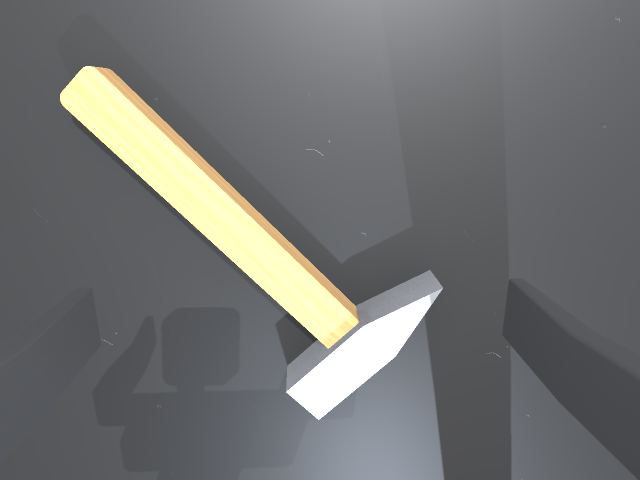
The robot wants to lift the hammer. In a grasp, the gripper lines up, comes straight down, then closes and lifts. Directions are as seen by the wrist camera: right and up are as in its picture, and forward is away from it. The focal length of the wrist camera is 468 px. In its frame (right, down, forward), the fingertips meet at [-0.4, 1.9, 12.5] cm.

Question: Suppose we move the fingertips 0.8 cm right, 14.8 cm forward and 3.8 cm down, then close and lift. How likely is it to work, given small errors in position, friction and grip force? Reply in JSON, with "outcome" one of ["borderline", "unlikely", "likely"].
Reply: {"outcome": "borderline"}

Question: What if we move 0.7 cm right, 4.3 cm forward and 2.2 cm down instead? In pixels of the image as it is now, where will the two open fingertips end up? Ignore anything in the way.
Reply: [175, 358] and [478, 350]

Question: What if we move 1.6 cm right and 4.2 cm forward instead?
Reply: [199, 297] and [502, 291]

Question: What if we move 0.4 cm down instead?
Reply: [96, 333] and [505, 323]
